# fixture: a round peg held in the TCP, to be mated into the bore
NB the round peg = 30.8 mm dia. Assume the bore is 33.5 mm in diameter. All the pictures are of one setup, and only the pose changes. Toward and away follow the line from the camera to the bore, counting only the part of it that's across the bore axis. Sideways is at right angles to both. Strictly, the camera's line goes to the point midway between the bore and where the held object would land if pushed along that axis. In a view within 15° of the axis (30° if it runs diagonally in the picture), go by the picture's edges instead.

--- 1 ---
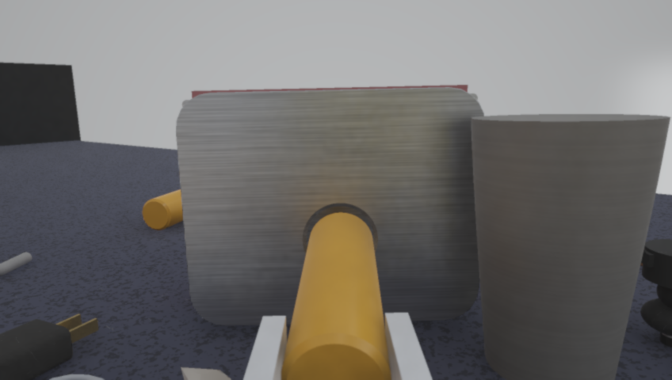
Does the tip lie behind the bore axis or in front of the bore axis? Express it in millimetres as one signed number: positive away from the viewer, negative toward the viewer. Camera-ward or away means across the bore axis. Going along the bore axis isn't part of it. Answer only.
0
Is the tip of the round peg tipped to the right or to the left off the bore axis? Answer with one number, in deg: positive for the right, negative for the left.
2
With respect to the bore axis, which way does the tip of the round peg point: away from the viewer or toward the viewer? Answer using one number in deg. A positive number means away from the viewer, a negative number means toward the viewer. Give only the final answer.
-5

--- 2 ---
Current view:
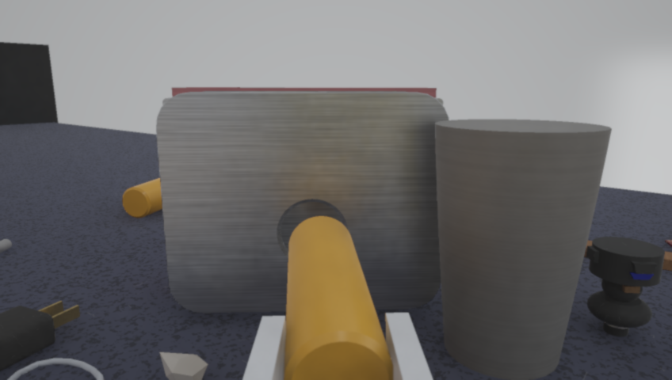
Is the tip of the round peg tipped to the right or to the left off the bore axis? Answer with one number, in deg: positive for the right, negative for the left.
-2
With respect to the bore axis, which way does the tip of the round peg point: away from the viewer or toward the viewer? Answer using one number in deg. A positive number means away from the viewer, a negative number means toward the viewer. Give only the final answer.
-2

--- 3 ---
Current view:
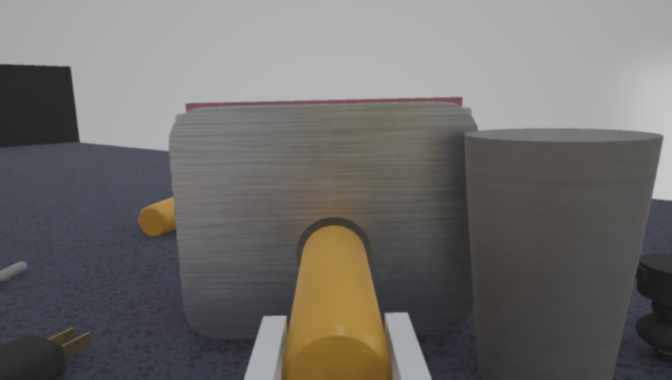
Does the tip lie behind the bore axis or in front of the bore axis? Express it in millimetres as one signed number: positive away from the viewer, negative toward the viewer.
0
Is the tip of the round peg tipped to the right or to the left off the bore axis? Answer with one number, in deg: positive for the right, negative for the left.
0
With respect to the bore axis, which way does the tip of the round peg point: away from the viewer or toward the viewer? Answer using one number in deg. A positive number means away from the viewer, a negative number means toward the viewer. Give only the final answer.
0

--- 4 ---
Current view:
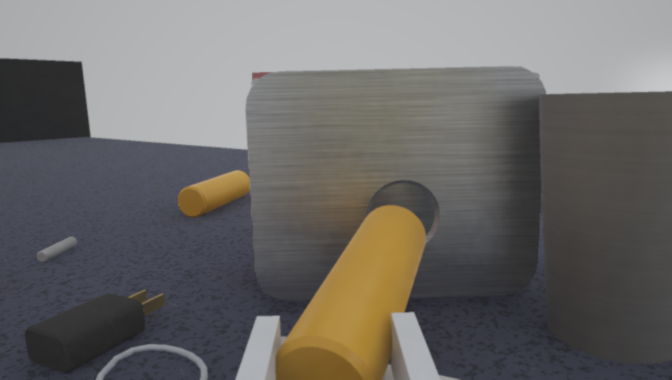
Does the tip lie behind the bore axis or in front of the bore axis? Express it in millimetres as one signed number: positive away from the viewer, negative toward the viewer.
1
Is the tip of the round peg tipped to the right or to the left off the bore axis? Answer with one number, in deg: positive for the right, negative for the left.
20

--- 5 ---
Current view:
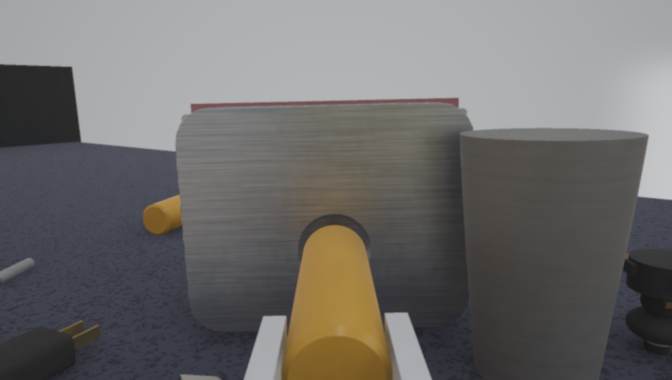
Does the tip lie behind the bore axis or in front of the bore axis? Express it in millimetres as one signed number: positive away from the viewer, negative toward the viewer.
-1
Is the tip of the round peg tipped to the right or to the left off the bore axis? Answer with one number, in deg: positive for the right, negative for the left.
0
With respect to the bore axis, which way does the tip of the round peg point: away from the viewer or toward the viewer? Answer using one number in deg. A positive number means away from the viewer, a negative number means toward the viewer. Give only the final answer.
0
